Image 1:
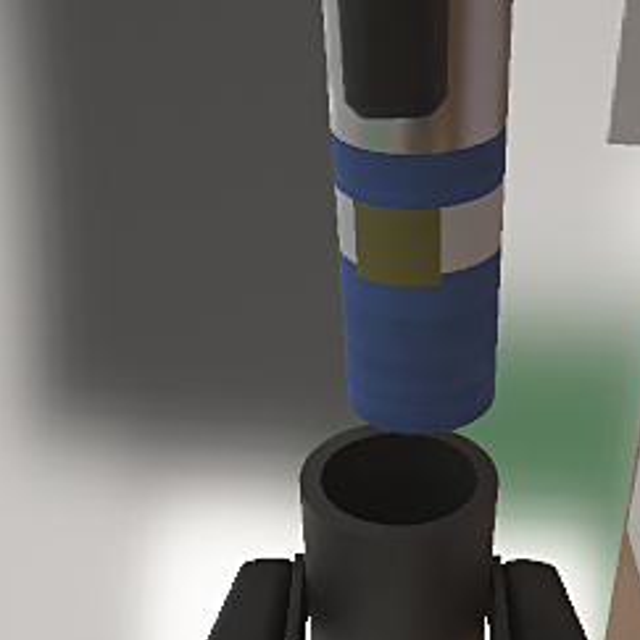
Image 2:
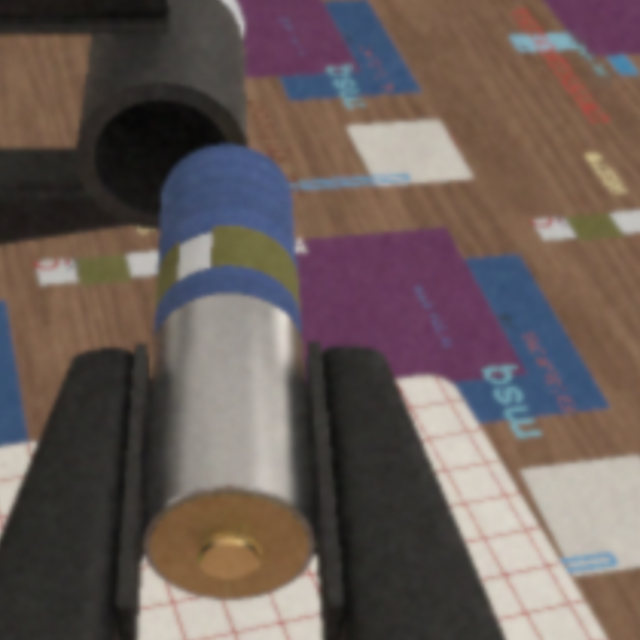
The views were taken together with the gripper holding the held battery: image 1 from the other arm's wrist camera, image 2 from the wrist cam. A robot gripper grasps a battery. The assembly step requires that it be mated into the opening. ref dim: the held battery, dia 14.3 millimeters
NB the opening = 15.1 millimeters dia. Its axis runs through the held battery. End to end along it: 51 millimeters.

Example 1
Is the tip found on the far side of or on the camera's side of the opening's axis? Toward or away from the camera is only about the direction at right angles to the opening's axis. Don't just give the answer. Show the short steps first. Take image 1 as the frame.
Image 1: tip at (421, 396), opening at (398, 476)
Image 2: tip at (226, 200), opening at (162, 160)
Let g be the gap along the axis, d the offset away from image 1's camera, and s the offset to the right in image 1
s ≈ 2.0 mm
In image 1 it looks 7.8 mm out along the axis: 0.81 g + 0.59 d - 0.01 s = 7.8
In image 2 it looks 7.3 mm across the axis (right is positive): 1.0 d + 0.05 s = 7.3
Solving: g = 4.4 mm, d = 7.2 mm
Answer: Far side
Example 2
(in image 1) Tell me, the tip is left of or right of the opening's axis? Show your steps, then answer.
Tip at (421, 396), opening at (398, 476)
Gap along the axis ≈ 4.5 mm
Pushed straight in, it lands at (420, 435)
Its miss has a component of 20.7 px right
Scale that way ≈ 10.15 px/mm
Offset = 20.7 / 10.15 = 2.0 mm
Answer: Right
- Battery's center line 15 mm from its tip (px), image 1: (420, 249)
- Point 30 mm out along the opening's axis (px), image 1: (402, 156)
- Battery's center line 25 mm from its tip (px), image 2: (227, 348)
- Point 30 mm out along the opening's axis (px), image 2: (153, 341)
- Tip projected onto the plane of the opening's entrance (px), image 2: (226, 176)
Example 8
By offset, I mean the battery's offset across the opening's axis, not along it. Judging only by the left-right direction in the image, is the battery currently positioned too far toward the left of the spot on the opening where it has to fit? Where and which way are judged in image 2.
No
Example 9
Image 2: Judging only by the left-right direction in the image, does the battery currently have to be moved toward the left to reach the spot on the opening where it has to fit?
Yes
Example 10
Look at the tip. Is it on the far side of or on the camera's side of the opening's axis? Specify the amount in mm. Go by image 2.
2.0 mm to the far side
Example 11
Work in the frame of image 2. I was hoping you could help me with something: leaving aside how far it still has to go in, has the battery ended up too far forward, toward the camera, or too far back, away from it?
back
